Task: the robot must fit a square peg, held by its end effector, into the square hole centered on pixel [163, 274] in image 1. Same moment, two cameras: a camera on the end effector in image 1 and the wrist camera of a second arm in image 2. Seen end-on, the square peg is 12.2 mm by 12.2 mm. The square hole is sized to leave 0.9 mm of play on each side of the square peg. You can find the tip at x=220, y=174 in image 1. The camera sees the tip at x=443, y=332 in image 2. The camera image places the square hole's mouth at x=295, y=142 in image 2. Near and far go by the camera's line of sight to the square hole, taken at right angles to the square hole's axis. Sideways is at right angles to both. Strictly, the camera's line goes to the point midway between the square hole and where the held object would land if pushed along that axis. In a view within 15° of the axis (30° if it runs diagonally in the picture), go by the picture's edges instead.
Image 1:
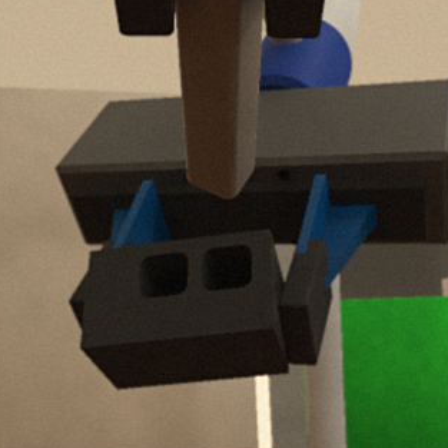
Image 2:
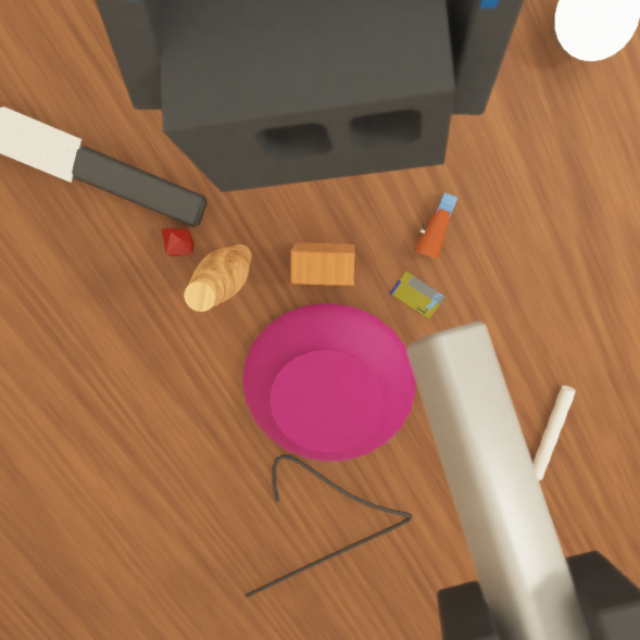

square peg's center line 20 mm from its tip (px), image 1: x=220, y=109
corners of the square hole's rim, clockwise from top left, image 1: x=140, y=256, x=188, y=250, x=187, y=293, x=138, y=299
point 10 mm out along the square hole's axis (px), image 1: x=152, y=255
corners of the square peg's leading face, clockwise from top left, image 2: x=406, y=344, x=434, y=333, x=482, y=320, x=451, y=332
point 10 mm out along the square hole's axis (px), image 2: x=298, y=191
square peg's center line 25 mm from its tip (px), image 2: x=487, y=467
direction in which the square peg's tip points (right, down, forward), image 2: [-0.28, -0.95, 0.14]
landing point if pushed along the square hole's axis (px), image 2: x=423, y=128
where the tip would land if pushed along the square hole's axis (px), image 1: x=252, y=268

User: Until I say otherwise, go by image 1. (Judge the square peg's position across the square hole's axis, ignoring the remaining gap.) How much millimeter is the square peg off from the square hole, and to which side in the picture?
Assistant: 23 mm to the right

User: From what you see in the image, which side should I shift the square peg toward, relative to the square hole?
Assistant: The left

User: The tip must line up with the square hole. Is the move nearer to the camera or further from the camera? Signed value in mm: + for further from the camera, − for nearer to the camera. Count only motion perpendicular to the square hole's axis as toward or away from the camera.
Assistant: +10

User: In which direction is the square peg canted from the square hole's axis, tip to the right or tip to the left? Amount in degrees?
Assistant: 11° left

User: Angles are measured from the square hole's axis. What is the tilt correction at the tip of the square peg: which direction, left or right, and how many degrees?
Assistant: Right, 11°

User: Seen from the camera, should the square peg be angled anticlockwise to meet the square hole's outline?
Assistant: Yes

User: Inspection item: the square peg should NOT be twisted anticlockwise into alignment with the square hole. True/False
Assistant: False

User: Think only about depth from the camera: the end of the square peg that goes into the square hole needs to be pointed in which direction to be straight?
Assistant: Toward the camera

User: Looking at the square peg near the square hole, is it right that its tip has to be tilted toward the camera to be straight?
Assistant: Yes
